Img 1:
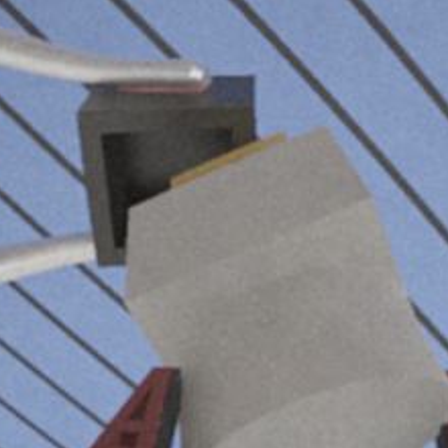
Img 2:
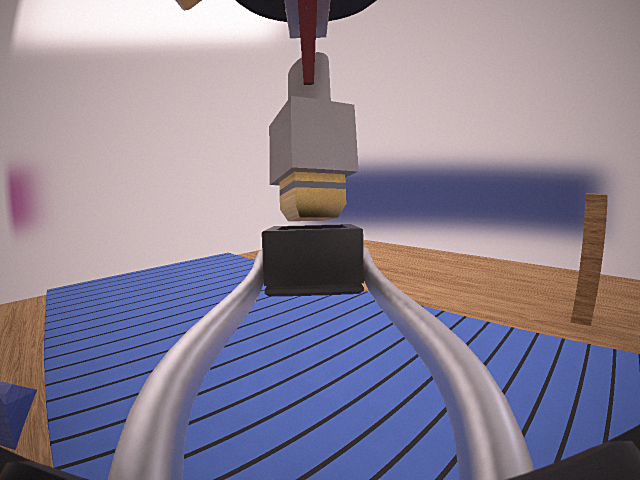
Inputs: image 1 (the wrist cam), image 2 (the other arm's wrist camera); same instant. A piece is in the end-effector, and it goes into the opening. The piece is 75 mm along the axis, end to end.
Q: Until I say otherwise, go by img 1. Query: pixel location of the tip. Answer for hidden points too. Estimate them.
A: (246, 192)
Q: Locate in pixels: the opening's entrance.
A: (170, 190)
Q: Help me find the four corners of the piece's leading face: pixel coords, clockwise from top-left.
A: (189, 174), (270, 139), (301, 210), (224, 243)
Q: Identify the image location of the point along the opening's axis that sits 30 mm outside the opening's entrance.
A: (153, 262)
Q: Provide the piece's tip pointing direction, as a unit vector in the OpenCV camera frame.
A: [-0.21, -0.59, 0.78]
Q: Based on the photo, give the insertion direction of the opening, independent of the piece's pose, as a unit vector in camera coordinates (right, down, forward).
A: [-0.10, -0.60, 0.80]
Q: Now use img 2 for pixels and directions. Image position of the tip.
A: (312, 219)
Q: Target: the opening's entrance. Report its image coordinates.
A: (312, 227)
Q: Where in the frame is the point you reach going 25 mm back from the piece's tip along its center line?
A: (310, 165)
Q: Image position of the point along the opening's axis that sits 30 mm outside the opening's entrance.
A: (310, 152)
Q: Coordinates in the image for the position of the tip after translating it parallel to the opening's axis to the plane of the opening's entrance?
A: (312, 225)
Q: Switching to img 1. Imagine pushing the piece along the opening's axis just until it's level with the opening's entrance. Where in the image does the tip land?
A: (246, 187)
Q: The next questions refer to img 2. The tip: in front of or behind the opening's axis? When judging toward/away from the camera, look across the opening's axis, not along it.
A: behind
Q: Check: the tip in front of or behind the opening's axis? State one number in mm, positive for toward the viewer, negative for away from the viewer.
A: -15.8
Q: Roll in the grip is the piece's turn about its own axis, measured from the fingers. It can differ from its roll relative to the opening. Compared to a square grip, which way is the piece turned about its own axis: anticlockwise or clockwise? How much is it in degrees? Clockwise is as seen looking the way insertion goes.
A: 21 deg anticlockwise
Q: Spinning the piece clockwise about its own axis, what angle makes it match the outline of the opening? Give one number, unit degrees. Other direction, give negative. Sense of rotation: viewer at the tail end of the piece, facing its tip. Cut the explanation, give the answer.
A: +21
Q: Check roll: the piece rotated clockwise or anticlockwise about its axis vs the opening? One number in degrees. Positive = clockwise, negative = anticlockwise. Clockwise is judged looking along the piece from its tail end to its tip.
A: -21
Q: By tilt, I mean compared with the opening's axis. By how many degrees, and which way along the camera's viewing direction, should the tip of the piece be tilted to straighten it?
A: 7° away from the camera
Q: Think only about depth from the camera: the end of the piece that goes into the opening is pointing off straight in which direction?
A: Toward the camera
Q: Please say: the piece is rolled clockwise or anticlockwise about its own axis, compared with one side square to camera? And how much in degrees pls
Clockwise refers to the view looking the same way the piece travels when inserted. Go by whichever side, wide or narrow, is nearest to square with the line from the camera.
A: 21 deg anticlockwise
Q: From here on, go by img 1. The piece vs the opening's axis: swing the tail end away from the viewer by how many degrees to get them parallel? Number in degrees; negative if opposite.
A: +1
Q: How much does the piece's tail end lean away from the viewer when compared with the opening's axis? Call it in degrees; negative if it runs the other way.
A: -1
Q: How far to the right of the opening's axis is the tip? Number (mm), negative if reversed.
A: +15.6
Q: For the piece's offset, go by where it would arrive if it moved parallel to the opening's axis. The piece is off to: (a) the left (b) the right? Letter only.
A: b
